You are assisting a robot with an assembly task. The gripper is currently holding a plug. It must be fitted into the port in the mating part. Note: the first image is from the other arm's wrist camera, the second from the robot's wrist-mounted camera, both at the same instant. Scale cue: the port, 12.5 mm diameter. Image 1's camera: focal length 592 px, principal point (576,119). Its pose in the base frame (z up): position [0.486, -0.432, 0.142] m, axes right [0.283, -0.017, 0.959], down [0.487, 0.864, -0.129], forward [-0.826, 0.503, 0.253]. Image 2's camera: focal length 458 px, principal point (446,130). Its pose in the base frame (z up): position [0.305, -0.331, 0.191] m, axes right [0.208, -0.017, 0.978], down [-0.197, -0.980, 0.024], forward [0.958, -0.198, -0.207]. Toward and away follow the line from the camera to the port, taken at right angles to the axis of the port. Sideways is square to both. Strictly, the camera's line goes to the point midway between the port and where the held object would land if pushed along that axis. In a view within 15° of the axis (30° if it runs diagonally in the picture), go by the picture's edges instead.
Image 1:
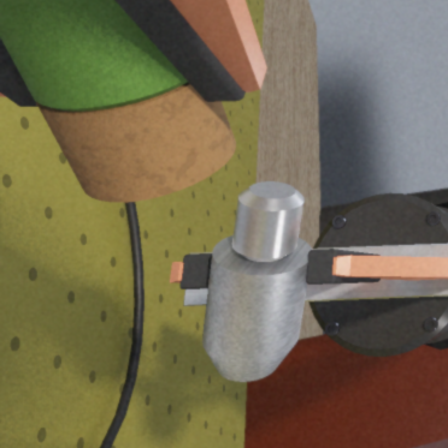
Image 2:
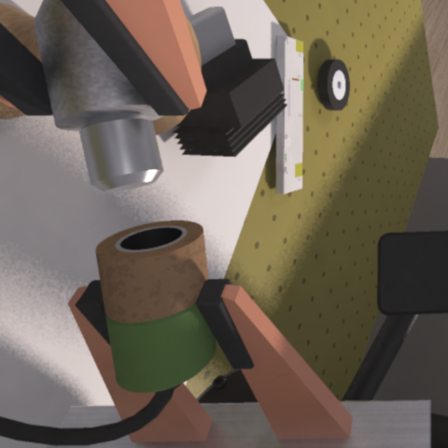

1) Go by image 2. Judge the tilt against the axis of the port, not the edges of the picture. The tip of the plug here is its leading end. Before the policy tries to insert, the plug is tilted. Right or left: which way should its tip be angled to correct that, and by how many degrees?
Left, 4 degrees

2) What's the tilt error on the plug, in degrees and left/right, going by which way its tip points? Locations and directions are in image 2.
4° right

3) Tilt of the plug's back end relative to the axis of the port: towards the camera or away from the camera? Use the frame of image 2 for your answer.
Away

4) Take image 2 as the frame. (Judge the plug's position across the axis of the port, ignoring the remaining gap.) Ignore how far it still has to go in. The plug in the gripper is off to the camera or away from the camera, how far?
To the camera, 17 mm.

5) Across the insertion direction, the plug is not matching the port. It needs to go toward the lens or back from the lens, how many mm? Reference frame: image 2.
Back from the lens, 17 mm.
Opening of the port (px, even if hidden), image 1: (162,161)
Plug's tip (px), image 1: (273,189)
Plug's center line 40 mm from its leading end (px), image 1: (249,358)
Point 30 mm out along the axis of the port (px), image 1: (220,291)
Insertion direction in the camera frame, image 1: [-0.01, -0.86, -0.51]
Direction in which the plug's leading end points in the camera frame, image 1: [0.24, -0.94, -0.22]
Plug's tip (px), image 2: (130,186)
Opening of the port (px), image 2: (152,238)
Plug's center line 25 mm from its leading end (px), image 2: (103,65)
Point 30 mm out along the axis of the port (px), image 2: (135,113)
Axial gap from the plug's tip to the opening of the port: 18 mm
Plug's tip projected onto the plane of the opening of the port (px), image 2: (142,270)
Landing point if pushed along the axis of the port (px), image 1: (247,112)

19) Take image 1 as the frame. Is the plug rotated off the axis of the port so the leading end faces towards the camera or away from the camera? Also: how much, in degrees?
Away, 5°

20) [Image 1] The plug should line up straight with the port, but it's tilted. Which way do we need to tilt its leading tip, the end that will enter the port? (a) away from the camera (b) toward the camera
b

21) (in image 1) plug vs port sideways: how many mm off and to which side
14 mm, right

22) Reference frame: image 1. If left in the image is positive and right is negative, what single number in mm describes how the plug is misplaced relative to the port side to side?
-14 mm
